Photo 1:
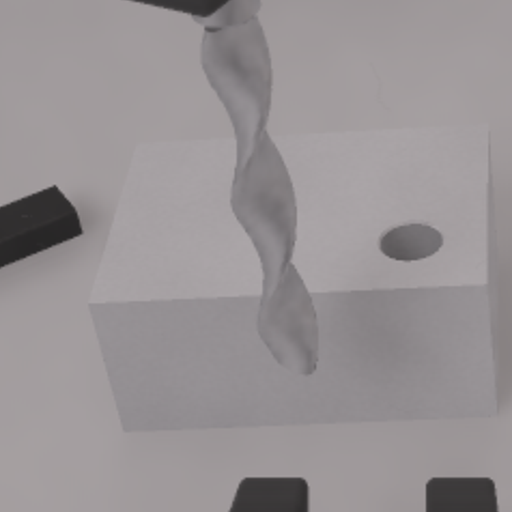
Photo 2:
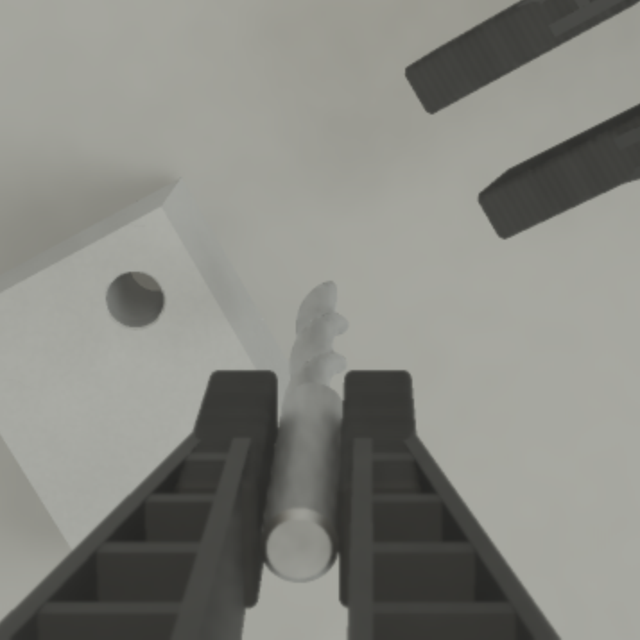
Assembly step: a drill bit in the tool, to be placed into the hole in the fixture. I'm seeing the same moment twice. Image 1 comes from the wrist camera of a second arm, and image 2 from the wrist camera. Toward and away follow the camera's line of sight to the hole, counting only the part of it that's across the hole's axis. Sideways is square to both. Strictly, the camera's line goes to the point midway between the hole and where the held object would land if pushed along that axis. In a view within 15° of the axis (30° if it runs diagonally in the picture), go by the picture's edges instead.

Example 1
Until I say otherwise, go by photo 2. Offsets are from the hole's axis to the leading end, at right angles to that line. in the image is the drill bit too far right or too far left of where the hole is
too far right
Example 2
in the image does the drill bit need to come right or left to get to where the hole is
left
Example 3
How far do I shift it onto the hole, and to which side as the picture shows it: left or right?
23.4 mm to the left
